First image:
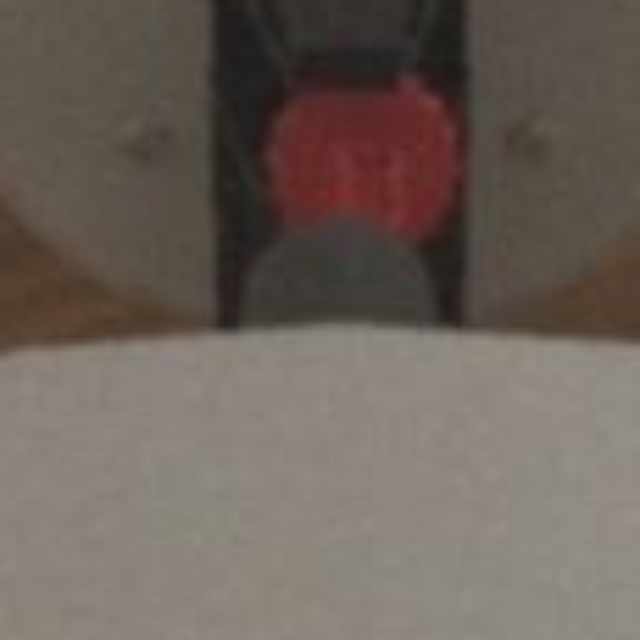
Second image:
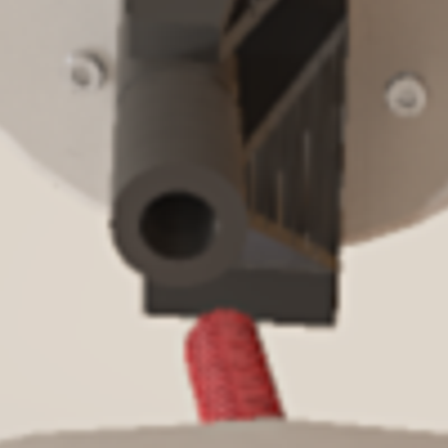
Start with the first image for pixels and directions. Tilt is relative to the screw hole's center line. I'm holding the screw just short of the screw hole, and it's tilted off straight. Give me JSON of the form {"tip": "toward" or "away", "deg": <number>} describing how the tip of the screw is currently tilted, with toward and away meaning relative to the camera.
{"tip": "toward", "deg": 7}
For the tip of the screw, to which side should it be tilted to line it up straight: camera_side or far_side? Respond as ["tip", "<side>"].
["tip", "far_side"]
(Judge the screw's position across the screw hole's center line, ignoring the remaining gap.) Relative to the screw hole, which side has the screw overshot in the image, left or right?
Right
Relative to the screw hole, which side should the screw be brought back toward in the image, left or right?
Left
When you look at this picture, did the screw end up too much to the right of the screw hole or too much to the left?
right
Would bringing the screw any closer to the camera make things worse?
No
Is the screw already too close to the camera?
No
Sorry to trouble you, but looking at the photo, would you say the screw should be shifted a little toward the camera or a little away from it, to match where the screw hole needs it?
toward
